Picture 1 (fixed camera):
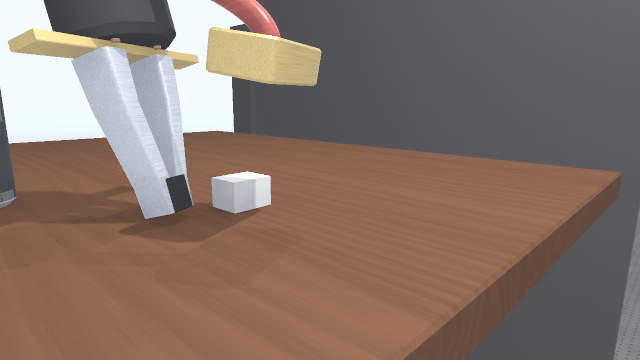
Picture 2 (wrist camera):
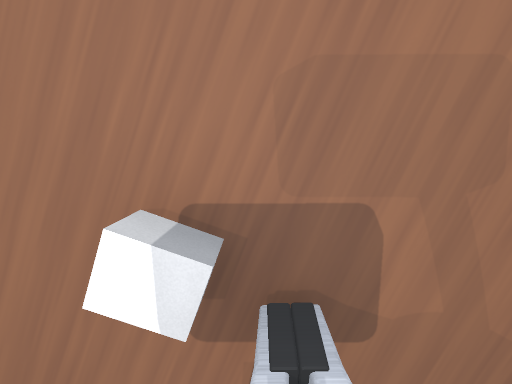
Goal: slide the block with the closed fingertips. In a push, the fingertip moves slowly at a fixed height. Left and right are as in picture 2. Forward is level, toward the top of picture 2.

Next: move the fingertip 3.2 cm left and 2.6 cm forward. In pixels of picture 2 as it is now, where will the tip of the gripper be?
[205, 264]

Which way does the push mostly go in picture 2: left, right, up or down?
left

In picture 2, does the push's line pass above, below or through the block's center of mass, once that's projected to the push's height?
Above it

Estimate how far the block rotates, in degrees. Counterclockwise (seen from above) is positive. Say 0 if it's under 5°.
16
